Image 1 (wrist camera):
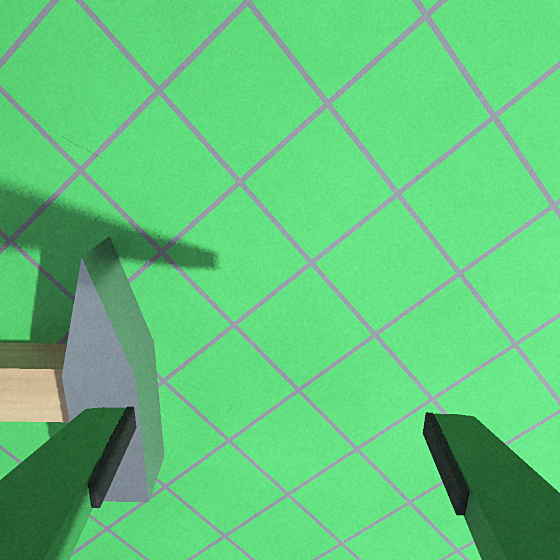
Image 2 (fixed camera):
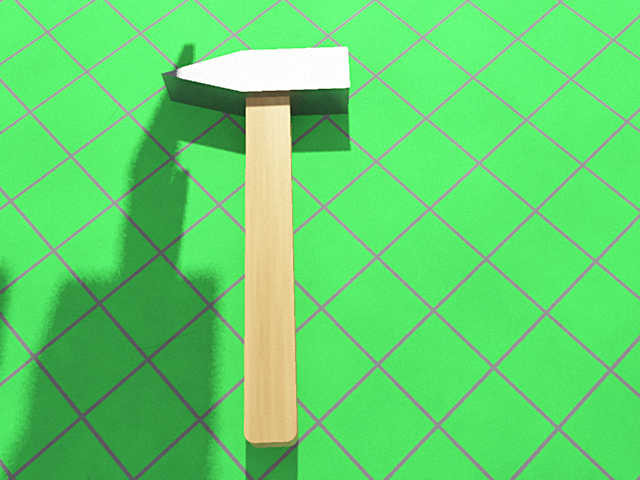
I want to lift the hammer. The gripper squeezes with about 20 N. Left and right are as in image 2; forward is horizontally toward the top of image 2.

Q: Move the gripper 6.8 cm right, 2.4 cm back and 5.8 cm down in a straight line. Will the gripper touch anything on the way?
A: Yes.
